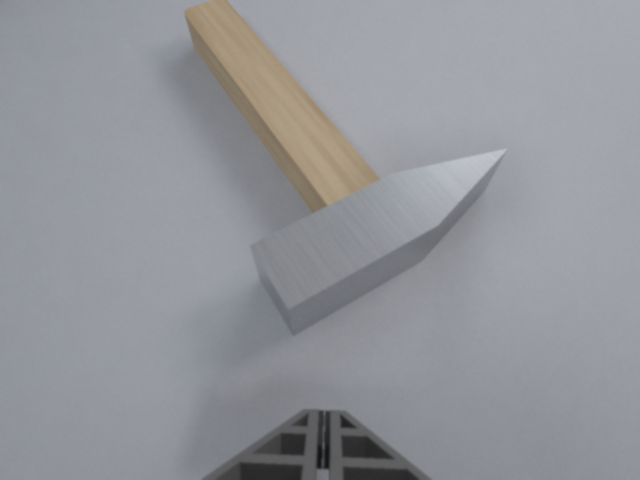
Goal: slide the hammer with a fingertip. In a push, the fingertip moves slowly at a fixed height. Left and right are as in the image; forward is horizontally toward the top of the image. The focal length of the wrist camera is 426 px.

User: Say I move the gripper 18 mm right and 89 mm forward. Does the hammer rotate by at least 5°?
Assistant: Yes.

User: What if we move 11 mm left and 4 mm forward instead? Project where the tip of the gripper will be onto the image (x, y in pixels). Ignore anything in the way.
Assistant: (289, 405)
